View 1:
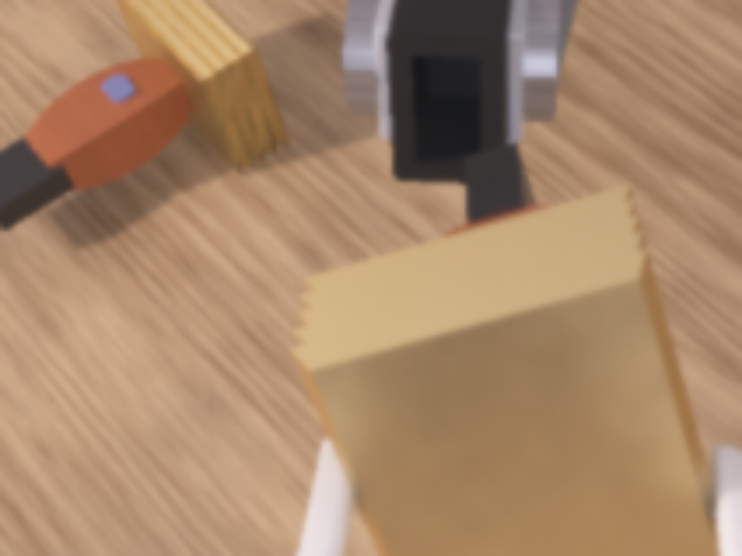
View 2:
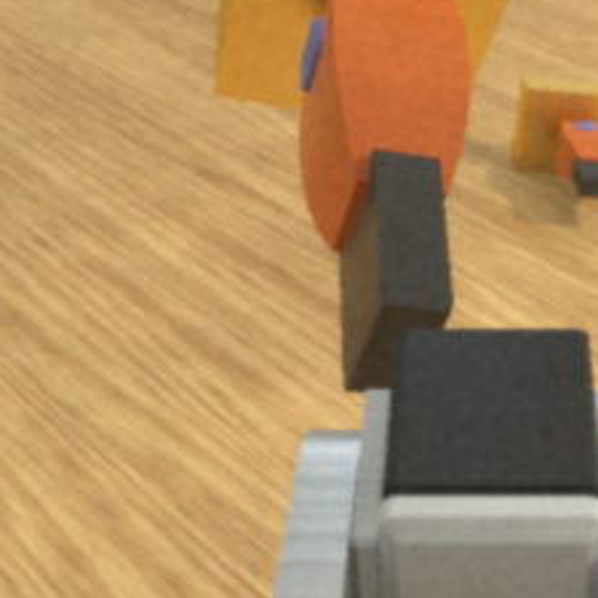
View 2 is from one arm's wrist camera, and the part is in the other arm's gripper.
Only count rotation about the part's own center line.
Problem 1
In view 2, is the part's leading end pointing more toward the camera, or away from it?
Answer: toward
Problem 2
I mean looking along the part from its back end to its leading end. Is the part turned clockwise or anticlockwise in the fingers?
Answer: anticlockwise
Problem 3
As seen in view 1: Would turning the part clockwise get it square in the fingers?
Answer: yes
